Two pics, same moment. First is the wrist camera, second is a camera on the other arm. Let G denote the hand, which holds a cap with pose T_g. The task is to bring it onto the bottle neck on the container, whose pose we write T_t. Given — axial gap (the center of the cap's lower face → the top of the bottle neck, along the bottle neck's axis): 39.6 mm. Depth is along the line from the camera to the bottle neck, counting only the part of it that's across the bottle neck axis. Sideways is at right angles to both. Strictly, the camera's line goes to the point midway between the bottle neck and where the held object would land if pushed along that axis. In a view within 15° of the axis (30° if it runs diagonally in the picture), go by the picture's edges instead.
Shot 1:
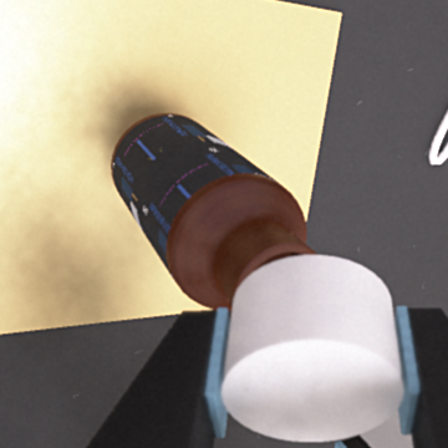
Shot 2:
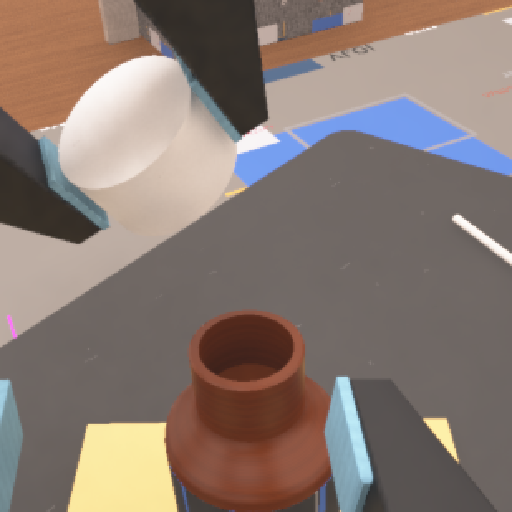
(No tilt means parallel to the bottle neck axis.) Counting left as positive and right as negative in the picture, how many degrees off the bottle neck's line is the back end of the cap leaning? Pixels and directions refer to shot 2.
25.4°
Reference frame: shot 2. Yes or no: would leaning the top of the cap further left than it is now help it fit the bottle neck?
no
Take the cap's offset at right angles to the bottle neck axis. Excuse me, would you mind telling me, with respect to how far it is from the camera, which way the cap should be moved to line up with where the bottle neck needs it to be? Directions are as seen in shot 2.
Nearer the camera
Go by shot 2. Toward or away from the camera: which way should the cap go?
Toward the camera
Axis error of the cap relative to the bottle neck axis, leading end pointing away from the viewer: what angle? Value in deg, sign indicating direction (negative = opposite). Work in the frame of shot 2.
20.2
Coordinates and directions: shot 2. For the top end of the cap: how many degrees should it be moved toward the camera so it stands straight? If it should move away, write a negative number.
-20.2°
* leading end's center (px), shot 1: [312, 310]
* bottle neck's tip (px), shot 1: [282, 288]
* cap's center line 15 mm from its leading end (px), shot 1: [312, 371]
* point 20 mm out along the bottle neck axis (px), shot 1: [315, 324]
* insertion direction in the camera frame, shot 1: [-0.50, -0.37, 0.78]
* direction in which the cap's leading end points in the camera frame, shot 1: [-0.03, -0.66, 0.75]
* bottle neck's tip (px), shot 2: [245, 346]
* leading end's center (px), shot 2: [172, 173]
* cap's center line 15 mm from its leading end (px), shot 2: [136, 135]
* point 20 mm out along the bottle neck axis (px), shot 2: [241, 282]
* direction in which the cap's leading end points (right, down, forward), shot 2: [0.50, 0.43, 0.75]
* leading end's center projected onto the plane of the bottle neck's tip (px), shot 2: [190, 303]
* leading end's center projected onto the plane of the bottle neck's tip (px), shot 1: [241, 237]
